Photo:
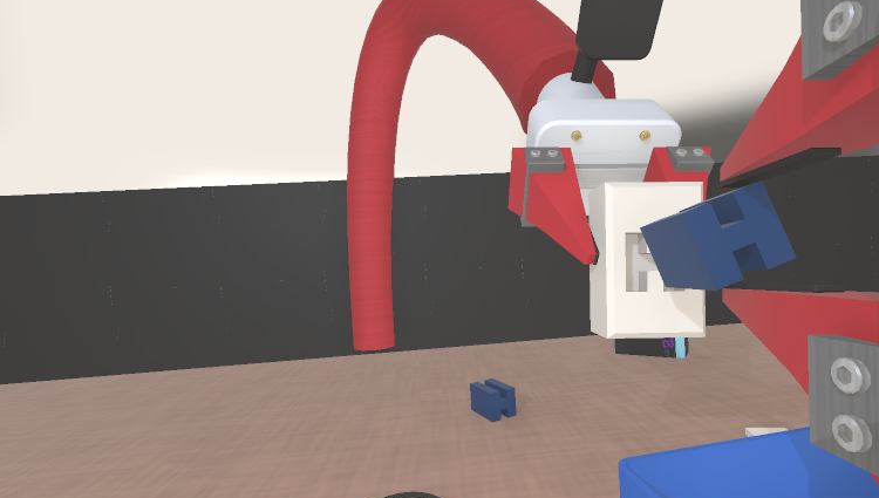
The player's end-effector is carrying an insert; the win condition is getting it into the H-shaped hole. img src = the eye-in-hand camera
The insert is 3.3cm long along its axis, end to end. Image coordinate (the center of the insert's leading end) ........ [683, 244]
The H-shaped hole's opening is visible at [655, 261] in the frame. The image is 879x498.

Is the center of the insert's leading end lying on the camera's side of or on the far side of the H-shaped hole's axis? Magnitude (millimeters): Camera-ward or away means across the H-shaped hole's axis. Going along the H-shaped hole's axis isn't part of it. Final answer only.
far side, 3 mm
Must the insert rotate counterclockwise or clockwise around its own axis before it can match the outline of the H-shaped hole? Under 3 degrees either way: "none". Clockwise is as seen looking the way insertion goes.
clockwise
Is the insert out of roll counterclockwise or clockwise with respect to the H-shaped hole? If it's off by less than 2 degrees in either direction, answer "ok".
counterclockwise
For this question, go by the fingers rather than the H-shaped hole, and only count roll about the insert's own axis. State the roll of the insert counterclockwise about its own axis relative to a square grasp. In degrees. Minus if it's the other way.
22
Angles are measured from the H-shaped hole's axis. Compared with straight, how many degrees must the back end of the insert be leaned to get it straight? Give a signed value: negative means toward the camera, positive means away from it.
+4°
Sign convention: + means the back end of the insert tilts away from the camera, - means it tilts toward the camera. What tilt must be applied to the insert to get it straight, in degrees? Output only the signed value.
+4
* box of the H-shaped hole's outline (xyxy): [625, 231, 684, 291]
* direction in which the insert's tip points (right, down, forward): [0.06, 0.01, 1.00]
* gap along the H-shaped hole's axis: 16 mm
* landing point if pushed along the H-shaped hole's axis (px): [661, 247]
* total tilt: 5 degrees
